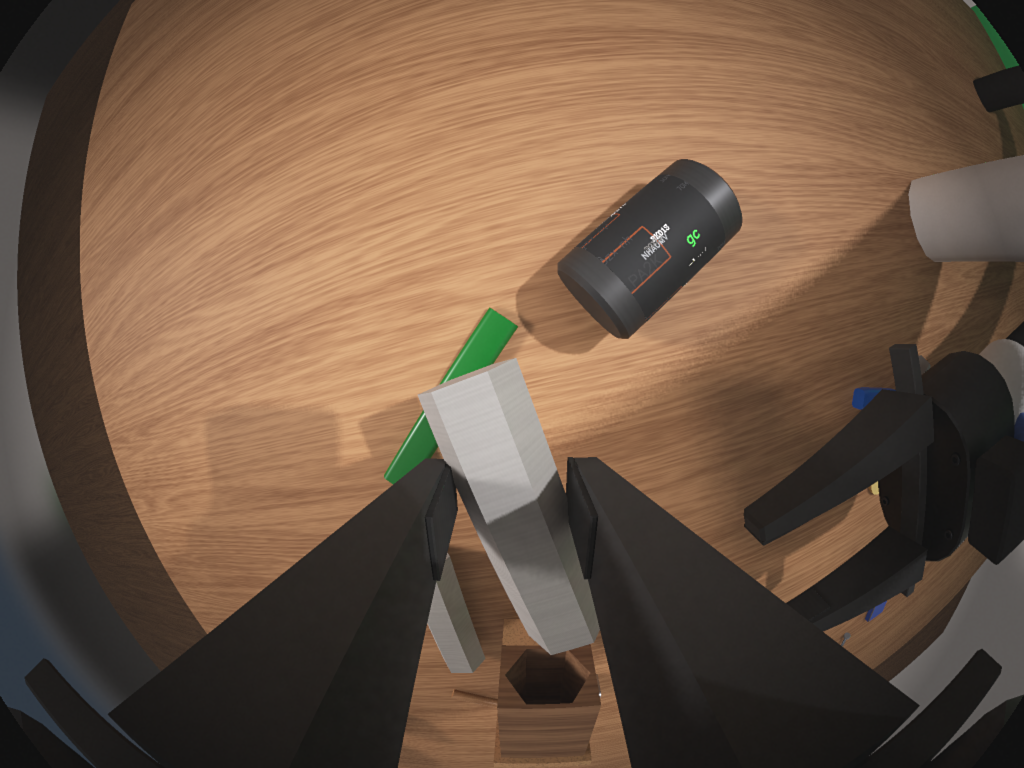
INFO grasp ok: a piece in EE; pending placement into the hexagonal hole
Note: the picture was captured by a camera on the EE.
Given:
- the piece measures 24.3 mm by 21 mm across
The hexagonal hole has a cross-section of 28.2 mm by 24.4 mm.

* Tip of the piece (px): (568, 624)
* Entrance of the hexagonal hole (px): (547, 675)
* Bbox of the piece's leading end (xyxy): [531, 598, 606, 653]
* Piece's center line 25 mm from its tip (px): (541, 563)
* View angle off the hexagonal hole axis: 35 deg
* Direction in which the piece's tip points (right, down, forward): [0.35, 0.93, 0.11]

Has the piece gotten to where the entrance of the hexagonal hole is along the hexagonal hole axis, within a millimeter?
No
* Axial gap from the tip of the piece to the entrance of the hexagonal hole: 25.1 mm
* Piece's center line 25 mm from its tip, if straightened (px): (574, 560)
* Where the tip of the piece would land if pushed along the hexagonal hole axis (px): (562, 671)

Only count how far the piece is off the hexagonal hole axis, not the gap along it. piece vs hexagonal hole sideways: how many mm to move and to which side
4.5 mm, left

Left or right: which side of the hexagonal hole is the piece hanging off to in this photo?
right

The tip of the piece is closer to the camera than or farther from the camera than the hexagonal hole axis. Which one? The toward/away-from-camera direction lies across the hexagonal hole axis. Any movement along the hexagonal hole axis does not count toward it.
Farther

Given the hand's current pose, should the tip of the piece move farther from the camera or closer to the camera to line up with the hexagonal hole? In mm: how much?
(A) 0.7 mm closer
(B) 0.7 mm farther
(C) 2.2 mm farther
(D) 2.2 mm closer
D

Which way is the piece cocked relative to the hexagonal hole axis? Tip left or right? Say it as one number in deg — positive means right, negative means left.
+20

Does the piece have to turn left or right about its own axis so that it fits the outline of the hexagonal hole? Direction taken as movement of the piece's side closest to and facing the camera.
Left
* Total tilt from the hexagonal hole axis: 20 deg
